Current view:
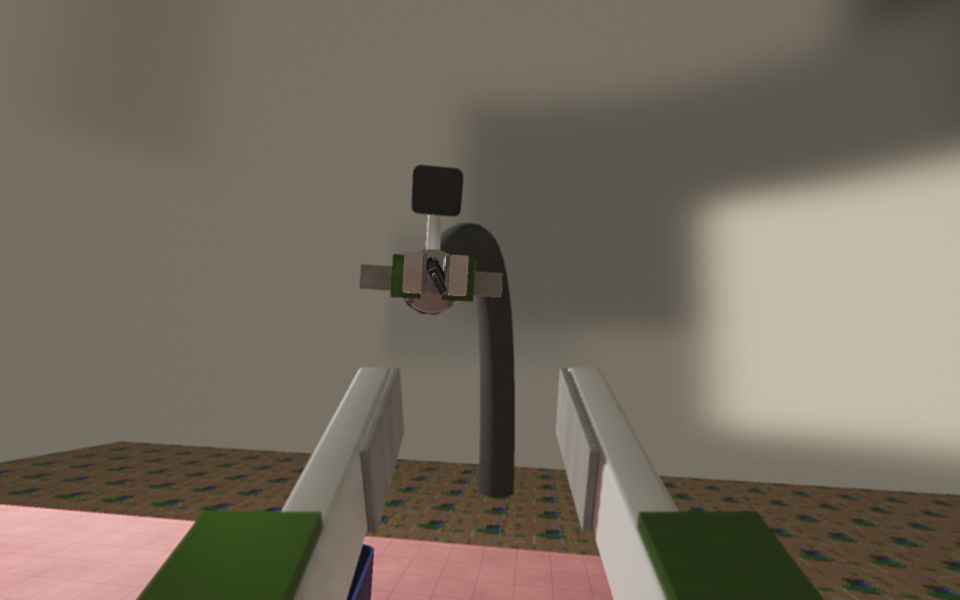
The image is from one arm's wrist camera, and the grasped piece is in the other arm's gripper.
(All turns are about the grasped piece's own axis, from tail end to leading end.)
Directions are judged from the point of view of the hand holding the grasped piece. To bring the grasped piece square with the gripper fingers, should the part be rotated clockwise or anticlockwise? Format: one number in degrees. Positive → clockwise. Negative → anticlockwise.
-31.2
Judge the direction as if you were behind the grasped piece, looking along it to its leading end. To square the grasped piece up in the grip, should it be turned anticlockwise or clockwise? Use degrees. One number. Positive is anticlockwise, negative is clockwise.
31.2
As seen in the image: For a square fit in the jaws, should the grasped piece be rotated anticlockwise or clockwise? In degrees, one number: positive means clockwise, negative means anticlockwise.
31.2
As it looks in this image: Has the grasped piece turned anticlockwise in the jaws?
Yes
